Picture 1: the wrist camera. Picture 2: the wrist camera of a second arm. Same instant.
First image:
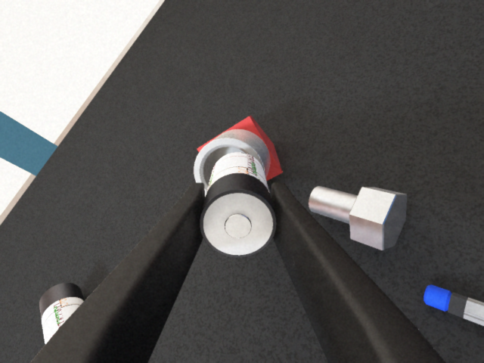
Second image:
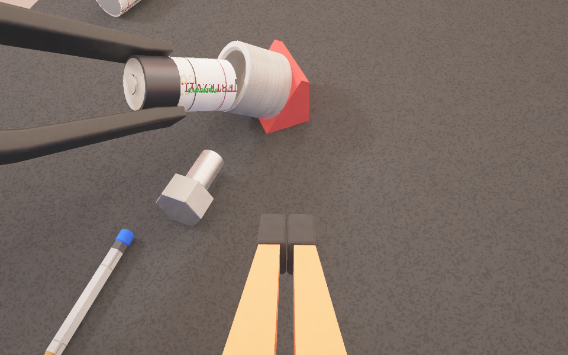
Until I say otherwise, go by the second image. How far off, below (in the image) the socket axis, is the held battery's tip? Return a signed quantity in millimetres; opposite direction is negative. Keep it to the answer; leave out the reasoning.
6.5
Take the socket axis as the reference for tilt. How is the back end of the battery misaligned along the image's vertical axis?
Tilted down
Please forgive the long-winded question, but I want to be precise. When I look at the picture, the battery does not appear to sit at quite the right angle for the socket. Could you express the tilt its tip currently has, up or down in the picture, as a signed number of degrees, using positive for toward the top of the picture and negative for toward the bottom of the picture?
+11°
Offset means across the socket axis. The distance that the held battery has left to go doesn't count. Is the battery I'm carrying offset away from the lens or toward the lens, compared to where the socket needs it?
It's offset toward the lens.
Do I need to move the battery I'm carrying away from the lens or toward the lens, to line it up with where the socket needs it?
I need to move it away from the lens.
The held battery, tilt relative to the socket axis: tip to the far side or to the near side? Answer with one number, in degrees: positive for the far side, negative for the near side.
5
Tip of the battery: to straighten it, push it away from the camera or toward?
Toward
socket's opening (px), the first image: [228, 174]
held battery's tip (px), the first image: [238, 177]
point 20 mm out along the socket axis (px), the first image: [220, 184]
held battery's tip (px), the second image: [222, 85]
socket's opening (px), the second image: [229, 76]
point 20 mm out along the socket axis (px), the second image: [202, 69]
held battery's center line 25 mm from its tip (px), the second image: [189, 84]
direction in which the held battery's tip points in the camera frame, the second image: [0.76, -0.12, 0.64]
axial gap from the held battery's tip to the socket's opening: 5.0 mm
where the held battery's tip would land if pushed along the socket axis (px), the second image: [229, 86]
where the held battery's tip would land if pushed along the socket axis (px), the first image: [239, 175]
